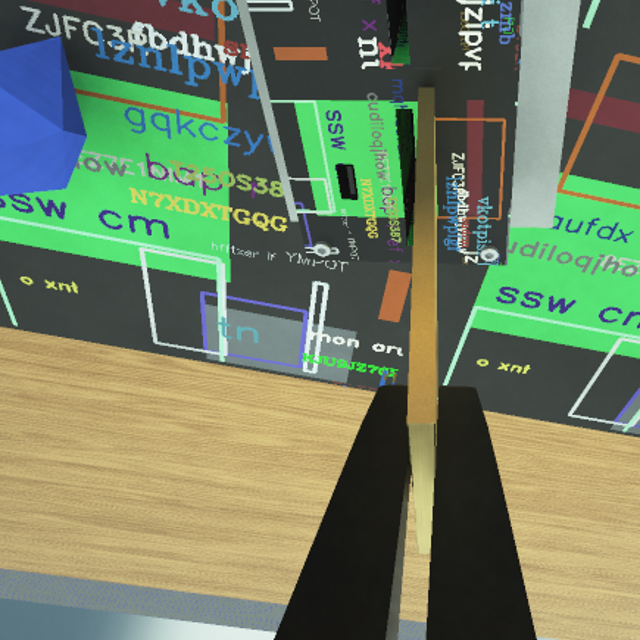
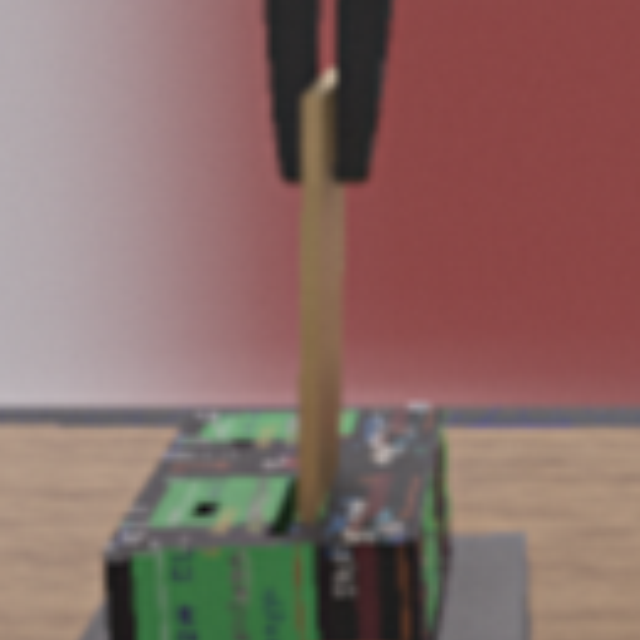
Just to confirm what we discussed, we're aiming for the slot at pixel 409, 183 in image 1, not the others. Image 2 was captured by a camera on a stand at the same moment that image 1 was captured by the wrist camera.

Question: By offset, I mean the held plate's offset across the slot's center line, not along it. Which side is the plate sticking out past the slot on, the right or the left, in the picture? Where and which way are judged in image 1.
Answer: right
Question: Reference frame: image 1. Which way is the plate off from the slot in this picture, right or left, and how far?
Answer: Right, 4 mm
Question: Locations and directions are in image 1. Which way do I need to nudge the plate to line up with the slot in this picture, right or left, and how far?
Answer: Left, 4 mm
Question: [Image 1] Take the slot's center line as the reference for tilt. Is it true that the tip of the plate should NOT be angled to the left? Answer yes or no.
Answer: yes
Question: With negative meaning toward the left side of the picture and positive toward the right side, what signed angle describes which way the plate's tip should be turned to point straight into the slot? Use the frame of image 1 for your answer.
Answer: +4°
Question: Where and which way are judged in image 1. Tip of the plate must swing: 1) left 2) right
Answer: 2
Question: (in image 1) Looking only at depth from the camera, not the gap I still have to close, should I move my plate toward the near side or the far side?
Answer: Toward the far side.
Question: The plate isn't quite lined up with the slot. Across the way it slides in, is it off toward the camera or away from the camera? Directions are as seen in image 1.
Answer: toward
